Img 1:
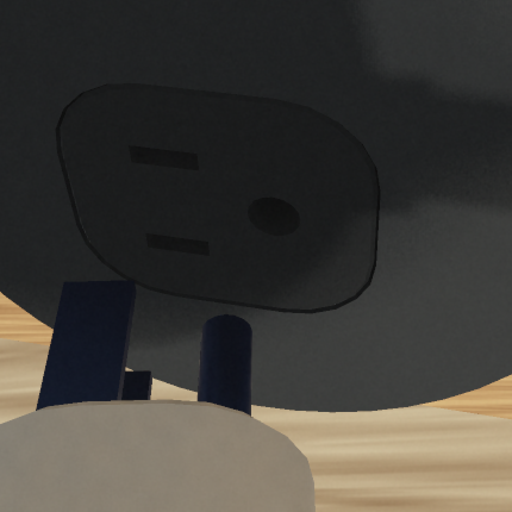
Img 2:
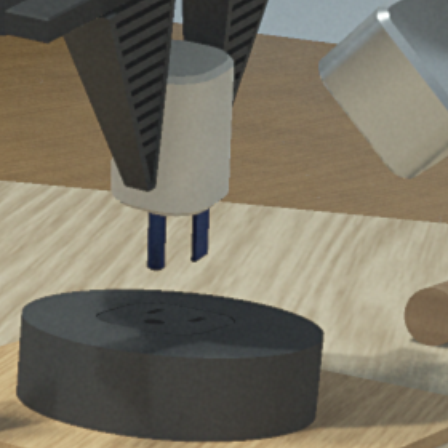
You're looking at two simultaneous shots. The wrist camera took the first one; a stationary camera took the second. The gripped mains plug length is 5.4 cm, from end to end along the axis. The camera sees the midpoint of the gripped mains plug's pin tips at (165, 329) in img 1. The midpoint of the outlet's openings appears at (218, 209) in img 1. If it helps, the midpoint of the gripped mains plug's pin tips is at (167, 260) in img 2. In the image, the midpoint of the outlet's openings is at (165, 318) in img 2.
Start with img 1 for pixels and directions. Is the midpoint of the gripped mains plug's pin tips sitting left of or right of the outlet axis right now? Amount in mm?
0.9 mm left
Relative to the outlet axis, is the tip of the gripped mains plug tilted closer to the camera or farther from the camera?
Farther
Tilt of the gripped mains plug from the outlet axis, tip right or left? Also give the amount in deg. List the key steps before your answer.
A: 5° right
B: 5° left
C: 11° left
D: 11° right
Tip at (165, 329)
10 mm back along its center line: (156, 415)
If it were straight, that would be at (131, 418)
The difference has a component of 21.7 px right
At about 11.48 px/mm, that's 21.7 / 11.48 = 1.9 mm
Its tail end leans asin(1.9 / 10) = 11° that way, so its tip points left
=> C
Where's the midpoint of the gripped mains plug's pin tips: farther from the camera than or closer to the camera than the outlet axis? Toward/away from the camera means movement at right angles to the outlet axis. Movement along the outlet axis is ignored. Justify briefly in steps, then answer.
Img 1: tip at (165, 329), outlet at (218, 209)
Img 2: tip at (167, 260), outlet at (165, 318)
Let g be the gap along the axis, d the offset away from img 1's camera, and s the offset to the right in img 1
s ≈ -0.9 mm
In img 1 it looks 12.4 mm out along the axis: 0.74 g + 0.67 d = 12.4
In img 2 it looks 14.9 mm out along the axis: 0.98 g + 0.16 d - 0.14 s = 14.9
Solving: g = 14.7 mm, d = 2.3 mm
=> Farther
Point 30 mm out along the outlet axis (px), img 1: (126, 463)
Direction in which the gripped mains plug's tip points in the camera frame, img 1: [-0.02, -0.67, 0.74]
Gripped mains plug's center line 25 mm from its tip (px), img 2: (170, 169)
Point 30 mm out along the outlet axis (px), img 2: (175, 203)
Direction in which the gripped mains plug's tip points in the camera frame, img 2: [0.02, 0.86, 0.51]
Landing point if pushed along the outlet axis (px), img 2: (163, 316)
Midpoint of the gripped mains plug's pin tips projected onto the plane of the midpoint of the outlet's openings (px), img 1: (206, 219)
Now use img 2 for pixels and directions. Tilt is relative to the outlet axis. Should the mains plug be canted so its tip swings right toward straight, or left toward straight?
Left
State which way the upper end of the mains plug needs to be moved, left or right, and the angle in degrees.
Right, 3 degrees
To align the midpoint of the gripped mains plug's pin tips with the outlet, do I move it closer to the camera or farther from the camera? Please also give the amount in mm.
2.1 mm closer
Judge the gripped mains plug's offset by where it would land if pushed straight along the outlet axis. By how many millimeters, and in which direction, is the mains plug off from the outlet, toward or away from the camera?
2.1 mm away from the camera
